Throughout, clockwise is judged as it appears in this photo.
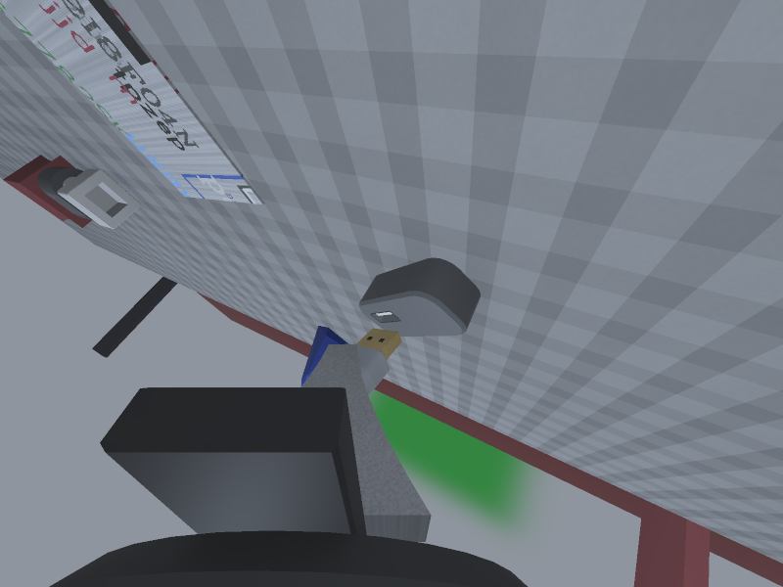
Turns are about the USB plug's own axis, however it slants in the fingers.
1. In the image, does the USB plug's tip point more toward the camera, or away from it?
away

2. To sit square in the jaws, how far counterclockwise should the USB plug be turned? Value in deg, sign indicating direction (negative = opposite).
-21.0

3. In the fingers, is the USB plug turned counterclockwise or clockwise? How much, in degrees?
counterclockwise, 21.0°
